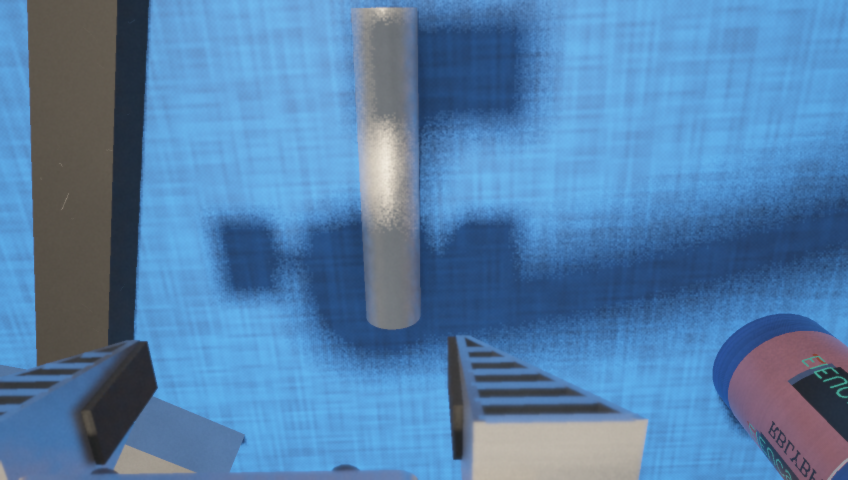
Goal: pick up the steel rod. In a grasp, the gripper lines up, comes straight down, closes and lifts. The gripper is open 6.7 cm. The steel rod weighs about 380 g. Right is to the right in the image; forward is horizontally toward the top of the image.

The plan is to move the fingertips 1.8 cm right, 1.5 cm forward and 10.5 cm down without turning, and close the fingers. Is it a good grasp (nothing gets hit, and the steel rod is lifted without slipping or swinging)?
Yes.

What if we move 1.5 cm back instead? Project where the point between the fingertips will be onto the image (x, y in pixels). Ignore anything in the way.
(306, 415)
